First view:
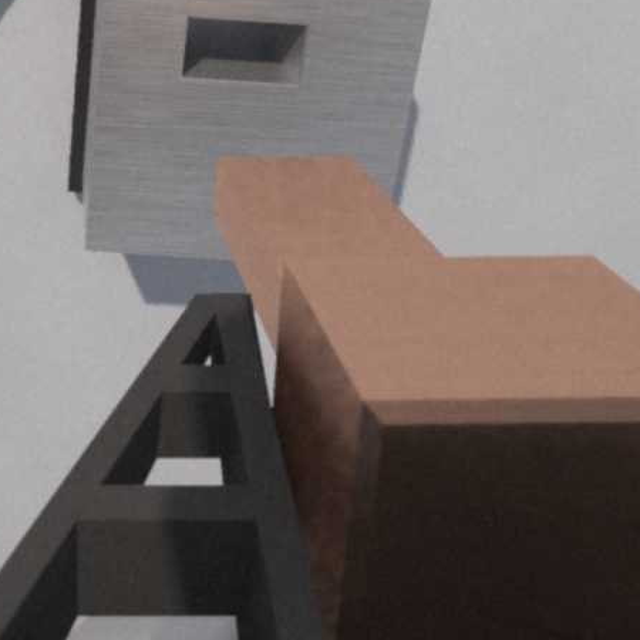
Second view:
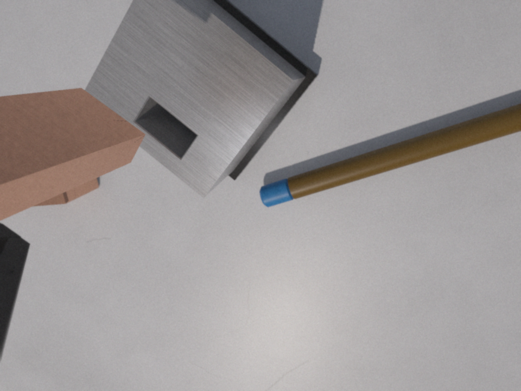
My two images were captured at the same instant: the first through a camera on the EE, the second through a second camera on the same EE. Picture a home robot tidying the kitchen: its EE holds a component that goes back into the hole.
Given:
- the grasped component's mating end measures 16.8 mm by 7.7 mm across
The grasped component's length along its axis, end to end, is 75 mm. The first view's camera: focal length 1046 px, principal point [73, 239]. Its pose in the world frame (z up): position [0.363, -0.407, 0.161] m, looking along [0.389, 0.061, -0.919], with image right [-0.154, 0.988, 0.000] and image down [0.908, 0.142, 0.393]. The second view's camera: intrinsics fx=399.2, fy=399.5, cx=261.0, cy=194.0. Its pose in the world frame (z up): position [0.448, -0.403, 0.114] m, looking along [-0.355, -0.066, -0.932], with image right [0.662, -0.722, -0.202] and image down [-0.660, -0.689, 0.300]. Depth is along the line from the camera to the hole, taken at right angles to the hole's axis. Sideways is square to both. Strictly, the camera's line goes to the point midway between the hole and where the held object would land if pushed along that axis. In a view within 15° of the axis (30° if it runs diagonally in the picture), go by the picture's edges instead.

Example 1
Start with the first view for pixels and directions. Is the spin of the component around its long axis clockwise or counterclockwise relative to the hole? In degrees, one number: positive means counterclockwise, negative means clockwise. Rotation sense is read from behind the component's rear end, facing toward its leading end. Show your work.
Across its leading end, its midline runs from [215, 186] to [347, 185]
Matched to the hole, that would run from [216, 182] to [347, 189]
So it's rolled about 4° counterclockwise
Answer: 4

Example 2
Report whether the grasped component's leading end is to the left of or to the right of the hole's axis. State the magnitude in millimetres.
4.8 mm left

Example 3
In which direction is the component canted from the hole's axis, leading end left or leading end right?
Left

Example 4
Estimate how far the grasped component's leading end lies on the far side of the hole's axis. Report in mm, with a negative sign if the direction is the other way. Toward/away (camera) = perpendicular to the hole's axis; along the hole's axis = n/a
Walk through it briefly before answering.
The first view: leading end at [281, 186], hole at [243, 51]
The second view: leading end at [106, 125], hole at [165, 128]
Let g be the gap along the axis, d the offset away from the first view's camera, and s the offset to the right in the first view
s ≈ -4.8 mm
In the first view it looks 16.8 mm out along the axis: 0.27 g + 0.96 d + 0.05 s = 16.8
In the second view it looks 11.5 mm out along the axis: 0.44 g - 0.31 d + 0.84 s = 11.5
Solving: g = 39.9 mm, d = 6.5 mm
Answer: 6.5

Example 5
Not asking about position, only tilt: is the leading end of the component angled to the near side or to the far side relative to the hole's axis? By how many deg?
1 deg to the far side

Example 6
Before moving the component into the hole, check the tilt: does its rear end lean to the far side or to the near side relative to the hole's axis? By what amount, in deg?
1 deg to the near side

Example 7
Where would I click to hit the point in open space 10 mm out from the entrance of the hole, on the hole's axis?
[253, 67]

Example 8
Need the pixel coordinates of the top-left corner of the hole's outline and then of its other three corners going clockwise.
[188, 17], [307, 25], [298, 85], [181, 77]

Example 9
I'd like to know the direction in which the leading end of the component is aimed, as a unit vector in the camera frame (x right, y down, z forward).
[-0.02, -0.36, 0.93]

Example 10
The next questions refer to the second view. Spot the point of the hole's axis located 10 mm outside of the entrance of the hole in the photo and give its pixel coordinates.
[150, 133]

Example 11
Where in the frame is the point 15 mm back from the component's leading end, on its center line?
[57, 138]

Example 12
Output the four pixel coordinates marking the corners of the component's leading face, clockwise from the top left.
[81, 87], [145, 134], [130, 162], [68, 117]

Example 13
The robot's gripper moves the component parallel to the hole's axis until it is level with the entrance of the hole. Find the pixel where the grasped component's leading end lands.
[178, 107]

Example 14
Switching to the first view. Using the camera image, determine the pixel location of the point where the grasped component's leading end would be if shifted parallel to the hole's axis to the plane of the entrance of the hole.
[237, 101]

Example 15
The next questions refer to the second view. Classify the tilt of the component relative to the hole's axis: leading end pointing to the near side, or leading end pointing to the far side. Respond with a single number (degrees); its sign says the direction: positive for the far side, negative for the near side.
-2
